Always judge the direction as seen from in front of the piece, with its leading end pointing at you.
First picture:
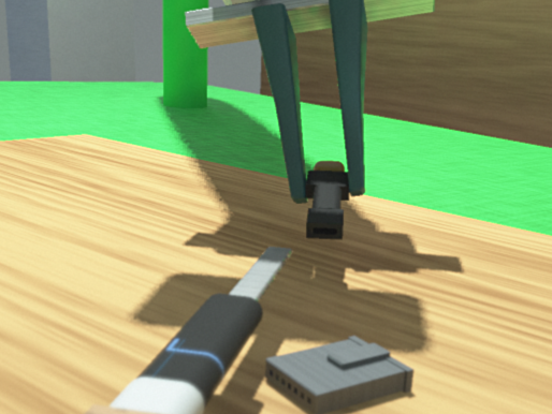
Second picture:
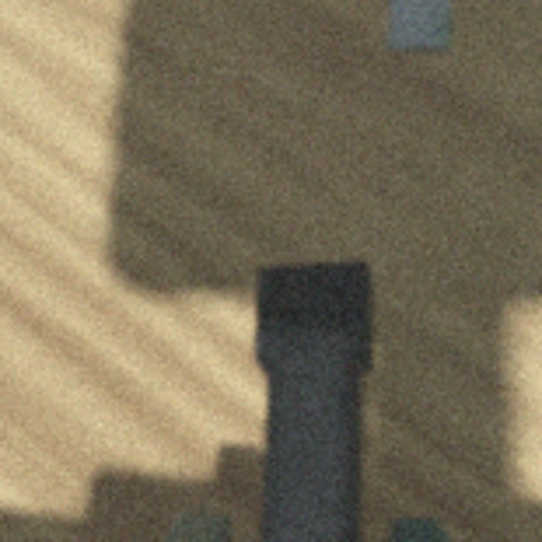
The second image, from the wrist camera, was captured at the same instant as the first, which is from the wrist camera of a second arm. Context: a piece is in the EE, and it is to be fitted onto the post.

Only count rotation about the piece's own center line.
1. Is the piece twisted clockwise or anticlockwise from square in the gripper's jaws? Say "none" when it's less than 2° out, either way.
clockwise
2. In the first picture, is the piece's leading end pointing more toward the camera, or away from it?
toward
